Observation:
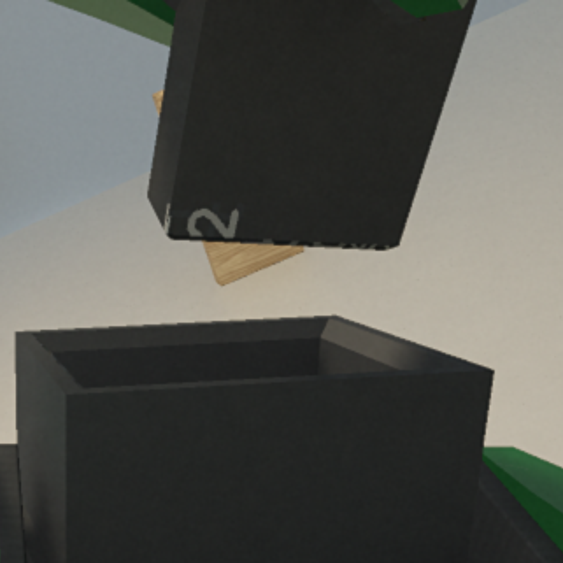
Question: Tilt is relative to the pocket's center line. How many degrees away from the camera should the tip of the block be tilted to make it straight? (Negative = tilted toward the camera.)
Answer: -13°
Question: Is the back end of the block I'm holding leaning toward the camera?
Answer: Yes.
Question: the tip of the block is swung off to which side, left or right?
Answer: left
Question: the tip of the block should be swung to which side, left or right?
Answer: right
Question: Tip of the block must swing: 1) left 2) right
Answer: 2
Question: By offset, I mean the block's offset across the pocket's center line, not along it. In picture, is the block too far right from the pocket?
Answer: Yes
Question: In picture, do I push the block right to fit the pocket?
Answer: No
